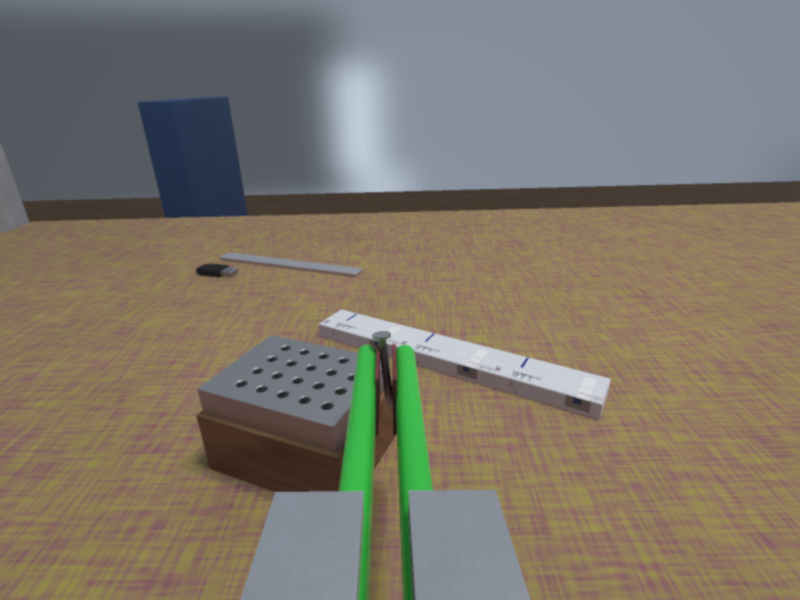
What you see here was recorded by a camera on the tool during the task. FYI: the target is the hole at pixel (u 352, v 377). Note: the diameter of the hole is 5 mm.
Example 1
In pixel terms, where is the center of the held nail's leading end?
(390, 410)
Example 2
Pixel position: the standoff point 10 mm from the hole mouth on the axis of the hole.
(351, 358)
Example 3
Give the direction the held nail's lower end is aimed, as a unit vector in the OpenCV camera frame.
[0.10, 0.95, 0.29]
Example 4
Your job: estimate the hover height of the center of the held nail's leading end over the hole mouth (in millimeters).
7.1 mm
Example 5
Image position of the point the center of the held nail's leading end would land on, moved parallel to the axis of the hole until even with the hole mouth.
(391, 425)
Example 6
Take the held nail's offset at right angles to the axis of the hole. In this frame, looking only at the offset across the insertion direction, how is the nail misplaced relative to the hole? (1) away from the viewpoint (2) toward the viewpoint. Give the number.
2
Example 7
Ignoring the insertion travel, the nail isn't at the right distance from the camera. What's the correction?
Move it farther from the camera.
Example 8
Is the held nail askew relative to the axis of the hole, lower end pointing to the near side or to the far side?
Near side
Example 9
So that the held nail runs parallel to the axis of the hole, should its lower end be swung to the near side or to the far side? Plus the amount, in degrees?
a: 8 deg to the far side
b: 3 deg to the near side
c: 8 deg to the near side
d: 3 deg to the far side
a
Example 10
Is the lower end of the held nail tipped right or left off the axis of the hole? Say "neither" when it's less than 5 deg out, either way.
neither
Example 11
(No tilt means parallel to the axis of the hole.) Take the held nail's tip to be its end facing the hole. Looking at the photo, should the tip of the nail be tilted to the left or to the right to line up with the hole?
To the left.
